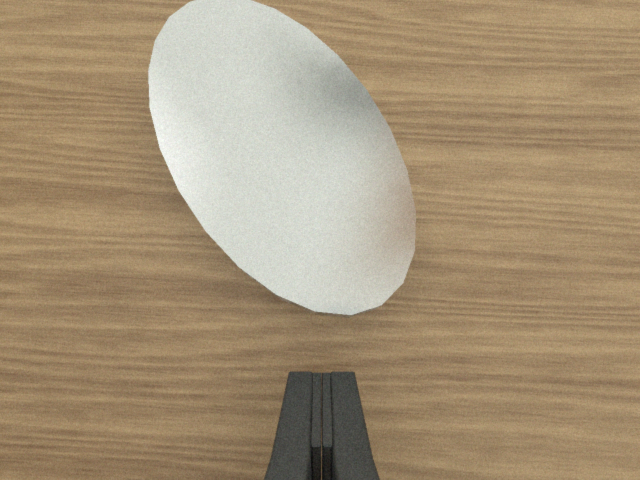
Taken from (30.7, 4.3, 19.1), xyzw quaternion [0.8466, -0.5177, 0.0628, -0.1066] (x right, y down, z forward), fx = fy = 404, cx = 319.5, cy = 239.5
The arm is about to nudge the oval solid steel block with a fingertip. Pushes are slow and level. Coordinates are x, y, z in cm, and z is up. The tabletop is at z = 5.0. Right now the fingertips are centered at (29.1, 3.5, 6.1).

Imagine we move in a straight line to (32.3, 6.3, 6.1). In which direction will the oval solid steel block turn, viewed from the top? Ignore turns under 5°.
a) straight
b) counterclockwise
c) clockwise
a

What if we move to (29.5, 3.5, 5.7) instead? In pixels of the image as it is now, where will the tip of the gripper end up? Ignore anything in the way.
(327, 388)

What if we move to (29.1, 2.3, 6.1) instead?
(357, 421)

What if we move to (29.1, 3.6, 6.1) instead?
(319, 400)

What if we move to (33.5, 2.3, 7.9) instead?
(434, 285)
